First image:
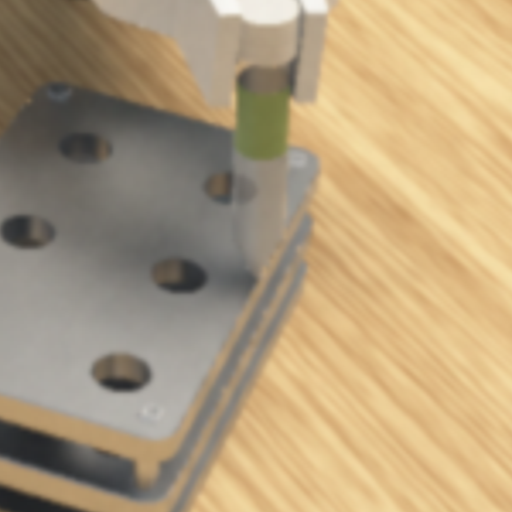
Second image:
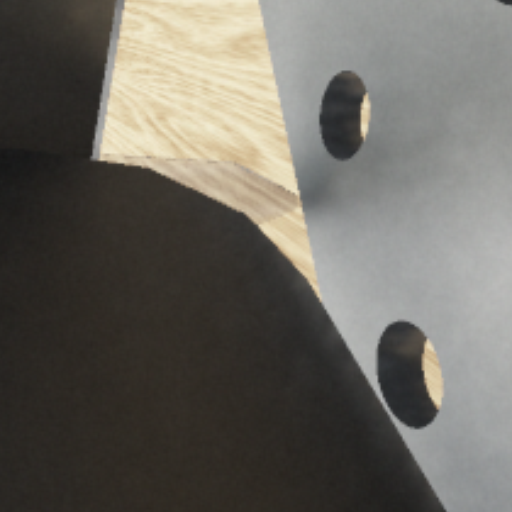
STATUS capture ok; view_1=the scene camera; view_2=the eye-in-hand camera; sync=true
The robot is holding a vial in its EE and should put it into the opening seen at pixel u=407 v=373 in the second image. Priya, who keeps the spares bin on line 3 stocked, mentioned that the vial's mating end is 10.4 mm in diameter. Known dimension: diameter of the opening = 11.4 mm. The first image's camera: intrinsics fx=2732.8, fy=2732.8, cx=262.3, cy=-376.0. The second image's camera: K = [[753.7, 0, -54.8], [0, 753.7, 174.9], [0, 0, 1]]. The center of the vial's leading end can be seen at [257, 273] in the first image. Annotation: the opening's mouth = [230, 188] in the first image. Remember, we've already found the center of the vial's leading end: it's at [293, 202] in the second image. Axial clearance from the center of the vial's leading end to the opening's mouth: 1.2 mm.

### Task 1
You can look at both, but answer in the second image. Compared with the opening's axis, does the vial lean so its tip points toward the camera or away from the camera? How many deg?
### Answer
Away, 4.2°
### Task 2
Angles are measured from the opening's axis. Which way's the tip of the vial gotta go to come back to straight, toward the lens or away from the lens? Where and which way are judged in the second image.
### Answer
Toward
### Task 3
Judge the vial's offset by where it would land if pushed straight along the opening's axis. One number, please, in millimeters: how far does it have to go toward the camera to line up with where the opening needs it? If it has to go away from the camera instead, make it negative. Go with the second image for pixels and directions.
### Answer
+21.0 mm
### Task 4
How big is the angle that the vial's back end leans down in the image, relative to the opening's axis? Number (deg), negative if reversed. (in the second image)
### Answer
-2.1
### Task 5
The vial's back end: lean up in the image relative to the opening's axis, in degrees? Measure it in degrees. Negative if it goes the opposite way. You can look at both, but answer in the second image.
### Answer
2.1
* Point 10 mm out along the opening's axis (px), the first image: [235, 148]
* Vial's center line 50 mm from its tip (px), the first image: [264, 53]
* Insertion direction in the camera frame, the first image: [-0.11, 0.91, 0.39]
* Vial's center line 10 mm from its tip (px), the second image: [224, 198]
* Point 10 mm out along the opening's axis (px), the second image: [316, 373]
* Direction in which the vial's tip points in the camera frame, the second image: [0.99, 0.06, 0.09]
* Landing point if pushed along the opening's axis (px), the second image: [301, 202]
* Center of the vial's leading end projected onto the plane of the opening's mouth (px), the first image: [256, 278]
